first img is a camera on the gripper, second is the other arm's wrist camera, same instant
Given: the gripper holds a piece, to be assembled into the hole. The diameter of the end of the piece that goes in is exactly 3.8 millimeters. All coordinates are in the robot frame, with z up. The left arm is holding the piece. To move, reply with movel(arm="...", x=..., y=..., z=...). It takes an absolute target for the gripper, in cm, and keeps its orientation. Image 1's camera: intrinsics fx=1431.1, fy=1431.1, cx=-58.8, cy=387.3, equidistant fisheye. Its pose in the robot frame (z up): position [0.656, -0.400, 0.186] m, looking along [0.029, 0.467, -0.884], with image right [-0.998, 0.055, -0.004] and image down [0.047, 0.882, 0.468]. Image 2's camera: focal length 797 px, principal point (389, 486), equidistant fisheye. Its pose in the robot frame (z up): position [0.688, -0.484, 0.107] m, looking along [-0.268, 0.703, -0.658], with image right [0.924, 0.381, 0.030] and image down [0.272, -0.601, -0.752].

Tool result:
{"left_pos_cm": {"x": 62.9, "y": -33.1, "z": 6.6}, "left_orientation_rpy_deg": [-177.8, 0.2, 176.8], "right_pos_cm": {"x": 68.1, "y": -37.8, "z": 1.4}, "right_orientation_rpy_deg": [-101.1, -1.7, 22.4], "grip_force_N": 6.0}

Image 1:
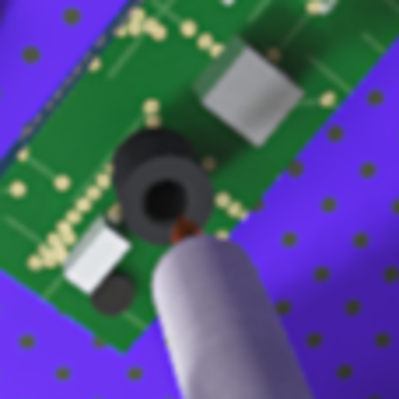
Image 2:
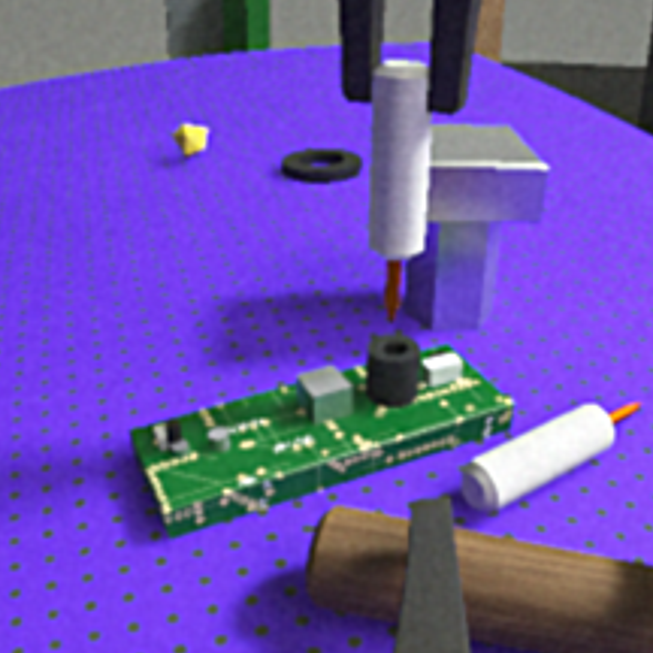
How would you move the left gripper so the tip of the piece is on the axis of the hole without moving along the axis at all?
movel(arm="left", x=63.0, y=-33.1, z=6.6)
